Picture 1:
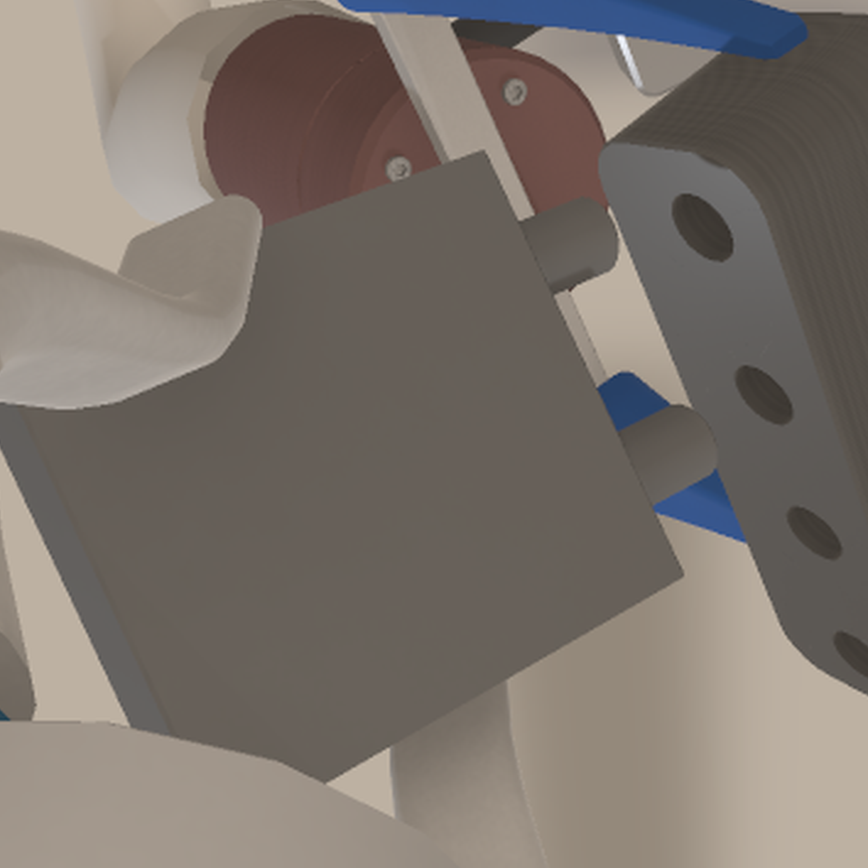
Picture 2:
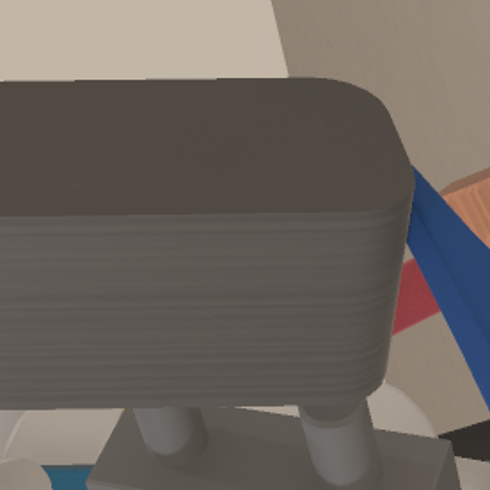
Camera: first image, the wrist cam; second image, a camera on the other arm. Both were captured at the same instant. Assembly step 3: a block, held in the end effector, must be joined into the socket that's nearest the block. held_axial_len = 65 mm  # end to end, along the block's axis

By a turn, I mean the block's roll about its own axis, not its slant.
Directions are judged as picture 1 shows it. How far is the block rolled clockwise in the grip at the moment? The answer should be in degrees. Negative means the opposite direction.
-28.6
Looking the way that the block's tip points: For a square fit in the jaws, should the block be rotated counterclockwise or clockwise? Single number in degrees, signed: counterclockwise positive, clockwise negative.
-28.6
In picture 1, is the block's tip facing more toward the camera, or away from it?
away
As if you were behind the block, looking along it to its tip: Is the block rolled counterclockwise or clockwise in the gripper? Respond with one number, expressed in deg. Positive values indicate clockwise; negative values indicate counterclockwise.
-28.6
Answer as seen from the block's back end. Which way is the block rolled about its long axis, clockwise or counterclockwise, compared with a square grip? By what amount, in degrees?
counterclockwise, 28.6 deg
